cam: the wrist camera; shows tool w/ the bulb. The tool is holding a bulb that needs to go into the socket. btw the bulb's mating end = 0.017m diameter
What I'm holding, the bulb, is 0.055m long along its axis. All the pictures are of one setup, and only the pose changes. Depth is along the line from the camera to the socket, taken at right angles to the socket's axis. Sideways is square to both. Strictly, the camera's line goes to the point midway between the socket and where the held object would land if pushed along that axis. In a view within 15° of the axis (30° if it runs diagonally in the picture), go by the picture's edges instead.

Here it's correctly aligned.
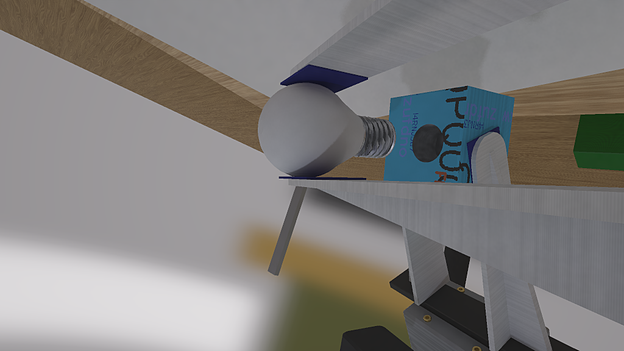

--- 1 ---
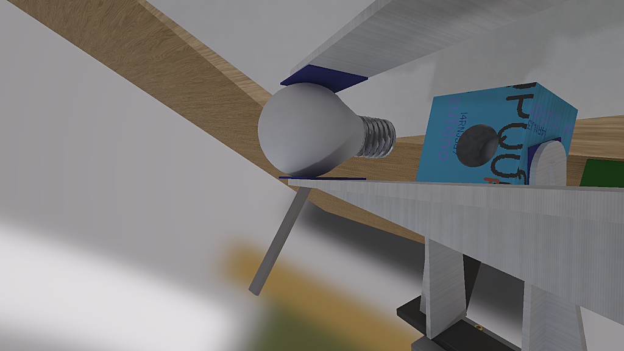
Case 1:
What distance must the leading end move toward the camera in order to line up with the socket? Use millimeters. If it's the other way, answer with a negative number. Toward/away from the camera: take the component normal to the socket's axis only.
+20.8
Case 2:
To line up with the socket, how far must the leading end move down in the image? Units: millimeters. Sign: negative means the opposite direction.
-10.0
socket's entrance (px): (476, 145)
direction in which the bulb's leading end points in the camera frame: [0.87, 0.01, 0.49]
